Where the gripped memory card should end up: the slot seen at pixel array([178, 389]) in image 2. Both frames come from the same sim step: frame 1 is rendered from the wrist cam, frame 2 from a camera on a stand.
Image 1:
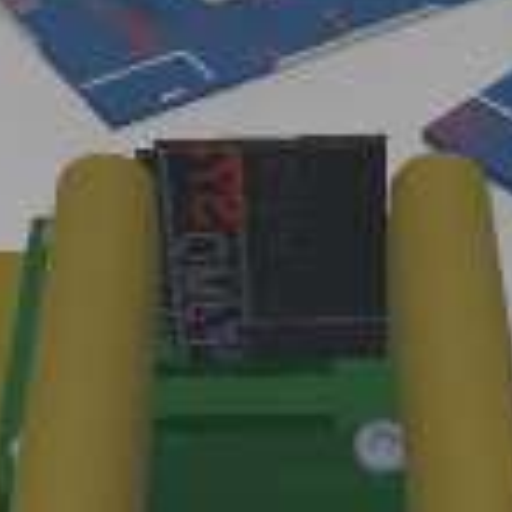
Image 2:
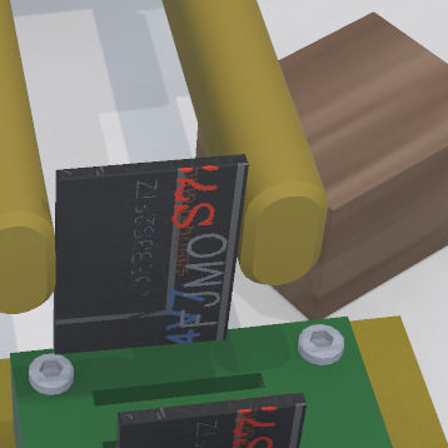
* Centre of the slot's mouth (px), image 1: (230, 423)
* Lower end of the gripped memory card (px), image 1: (280, 355)
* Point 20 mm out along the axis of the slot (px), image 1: (227, 298)
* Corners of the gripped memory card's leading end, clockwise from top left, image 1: (176, 352), (384, 345), (385, 358), (175, 365)
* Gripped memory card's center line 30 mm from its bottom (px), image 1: (270, 157)
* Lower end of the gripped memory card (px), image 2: (139, 342)
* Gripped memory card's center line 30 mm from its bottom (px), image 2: (151, 178)
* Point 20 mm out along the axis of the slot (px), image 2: (185, 296)
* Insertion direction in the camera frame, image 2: [0.06, 0.66, 0.75]
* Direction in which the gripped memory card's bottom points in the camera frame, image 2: [0.03, 0.70, 0.71]
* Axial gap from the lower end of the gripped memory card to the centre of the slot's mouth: 11.3 mm
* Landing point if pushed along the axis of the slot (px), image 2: (137, 393)
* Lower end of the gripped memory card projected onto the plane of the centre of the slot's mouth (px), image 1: (281, 423)
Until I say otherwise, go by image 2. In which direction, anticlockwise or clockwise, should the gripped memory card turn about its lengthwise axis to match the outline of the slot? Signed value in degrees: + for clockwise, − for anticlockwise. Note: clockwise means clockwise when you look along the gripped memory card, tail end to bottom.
0
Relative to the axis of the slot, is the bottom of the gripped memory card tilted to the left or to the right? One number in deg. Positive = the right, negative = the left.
-1
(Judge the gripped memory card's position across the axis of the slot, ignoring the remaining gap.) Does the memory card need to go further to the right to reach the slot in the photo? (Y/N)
Y
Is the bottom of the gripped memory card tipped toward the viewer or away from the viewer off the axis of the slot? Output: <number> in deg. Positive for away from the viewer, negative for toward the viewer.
-3
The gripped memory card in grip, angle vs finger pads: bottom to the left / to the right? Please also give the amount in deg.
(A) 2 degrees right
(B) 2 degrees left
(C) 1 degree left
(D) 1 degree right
B
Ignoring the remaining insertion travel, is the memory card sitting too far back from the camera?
No.
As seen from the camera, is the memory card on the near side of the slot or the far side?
near
